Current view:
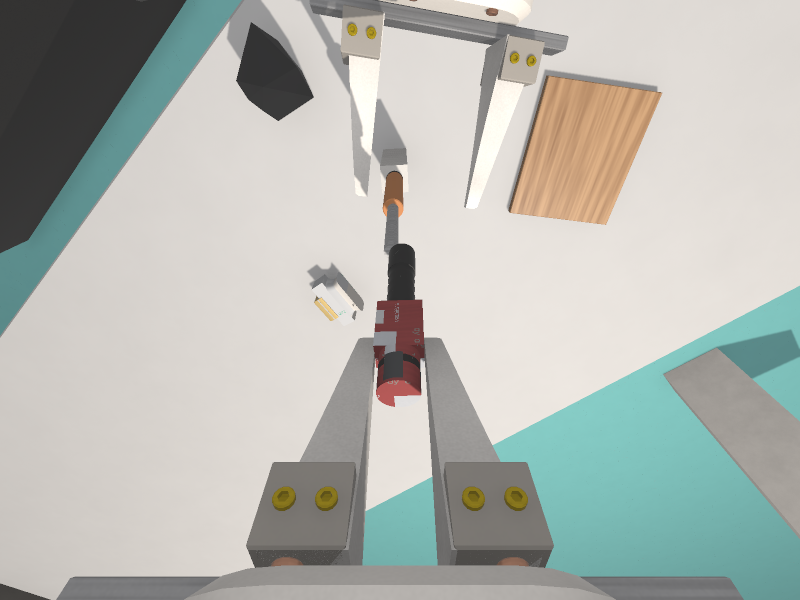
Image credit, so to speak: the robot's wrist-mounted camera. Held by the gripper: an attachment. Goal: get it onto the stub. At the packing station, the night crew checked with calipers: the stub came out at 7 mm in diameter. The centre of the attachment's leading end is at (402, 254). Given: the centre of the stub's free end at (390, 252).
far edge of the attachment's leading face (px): (401, 264)
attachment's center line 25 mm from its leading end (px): (401, 287)
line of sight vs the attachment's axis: 34 degrees
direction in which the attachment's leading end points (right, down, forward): [0.02, -0.65, 0.76]
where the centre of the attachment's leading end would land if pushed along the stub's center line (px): (402, 252)
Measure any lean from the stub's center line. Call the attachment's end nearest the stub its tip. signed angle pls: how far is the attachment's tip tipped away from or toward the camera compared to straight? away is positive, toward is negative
-9°
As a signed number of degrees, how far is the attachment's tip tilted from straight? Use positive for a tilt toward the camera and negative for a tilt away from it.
+9°
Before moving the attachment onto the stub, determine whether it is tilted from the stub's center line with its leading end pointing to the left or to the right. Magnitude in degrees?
1 degree right
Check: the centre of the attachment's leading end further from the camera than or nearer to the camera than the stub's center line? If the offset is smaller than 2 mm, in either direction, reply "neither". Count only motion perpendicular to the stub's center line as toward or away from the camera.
neither
